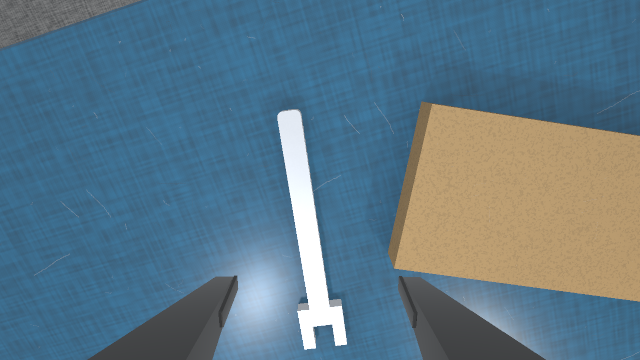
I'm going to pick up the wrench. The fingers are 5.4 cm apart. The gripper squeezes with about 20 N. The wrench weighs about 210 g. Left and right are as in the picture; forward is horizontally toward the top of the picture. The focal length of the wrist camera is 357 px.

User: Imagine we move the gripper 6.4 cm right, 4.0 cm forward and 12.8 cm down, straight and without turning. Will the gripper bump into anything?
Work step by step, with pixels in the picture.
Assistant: Path of the gripper's tip: [318, 282] to [416, 120]
Height above the table: 12.8 cm to 0.0 cm
After 12.3 cm, a finger hits the box at [454, 132].
Answer: Yes.

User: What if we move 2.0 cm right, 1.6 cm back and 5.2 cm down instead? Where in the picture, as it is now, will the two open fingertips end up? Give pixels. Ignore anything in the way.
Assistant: [303, 253] and [413, 253]

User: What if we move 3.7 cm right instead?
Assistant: [347, 281] and [507, 282]

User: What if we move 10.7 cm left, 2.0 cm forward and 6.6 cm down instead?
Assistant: [48, 174] and [157, 174]

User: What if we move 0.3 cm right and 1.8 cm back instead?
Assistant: [249, 328] and [403, 328]
